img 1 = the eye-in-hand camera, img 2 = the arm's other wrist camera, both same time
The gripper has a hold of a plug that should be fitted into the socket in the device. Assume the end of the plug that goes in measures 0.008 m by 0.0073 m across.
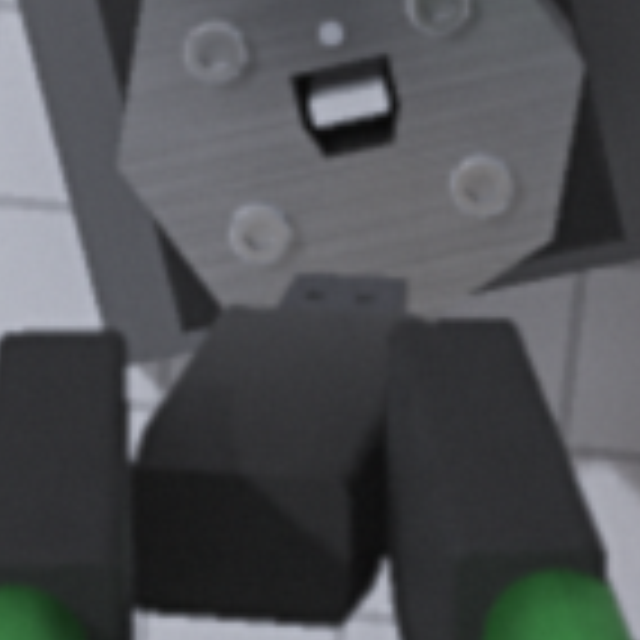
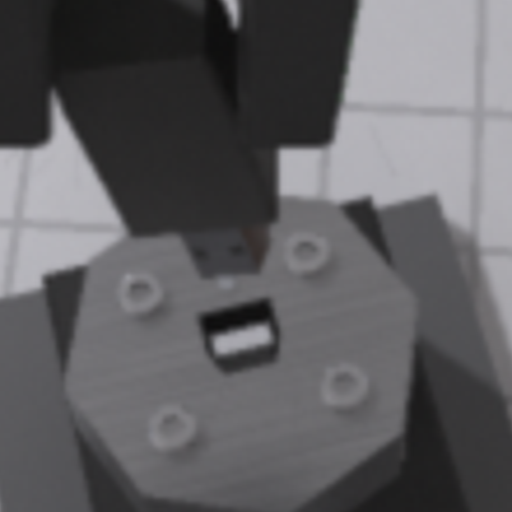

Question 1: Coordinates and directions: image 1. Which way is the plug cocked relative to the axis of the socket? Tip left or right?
right
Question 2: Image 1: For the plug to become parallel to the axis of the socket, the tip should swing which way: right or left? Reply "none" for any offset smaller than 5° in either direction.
left
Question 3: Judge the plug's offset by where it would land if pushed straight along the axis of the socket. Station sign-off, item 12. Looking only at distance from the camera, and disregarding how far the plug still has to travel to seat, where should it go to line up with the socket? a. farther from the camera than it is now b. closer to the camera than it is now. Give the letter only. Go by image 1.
b
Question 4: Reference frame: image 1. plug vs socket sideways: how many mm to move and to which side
0.9 mm, left
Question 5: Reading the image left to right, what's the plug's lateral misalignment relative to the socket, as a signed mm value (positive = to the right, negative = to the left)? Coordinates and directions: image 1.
+0.9 mm
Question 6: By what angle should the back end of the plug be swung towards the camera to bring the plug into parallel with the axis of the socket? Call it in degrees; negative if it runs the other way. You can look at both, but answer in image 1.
-1
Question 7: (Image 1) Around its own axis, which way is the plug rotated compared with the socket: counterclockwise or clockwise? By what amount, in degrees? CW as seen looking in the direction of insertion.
13° clockwise
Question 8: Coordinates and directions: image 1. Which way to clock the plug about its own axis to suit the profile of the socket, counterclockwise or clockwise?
counterclockwise
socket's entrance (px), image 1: x=349, y=108
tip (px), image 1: x=353, y=322
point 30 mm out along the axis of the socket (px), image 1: x=344, y=211
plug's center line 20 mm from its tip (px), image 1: x=304, y=418
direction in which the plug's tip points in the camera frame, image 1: [0.21, -0.14, 0.97]
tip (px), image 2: x=230, y=243
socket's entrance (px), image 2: x=241, y=337
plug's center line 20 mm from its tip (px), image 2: x=184, y=144
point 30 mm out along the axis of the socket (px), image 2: x=227, y=223
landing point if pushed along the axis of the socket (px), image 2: x=248, y=385
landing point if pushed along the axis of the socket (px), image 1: x=357, y=173
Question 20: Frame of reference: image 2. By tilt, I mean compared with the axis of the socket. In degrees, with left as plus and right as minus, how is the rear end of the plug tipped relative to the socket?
+8°
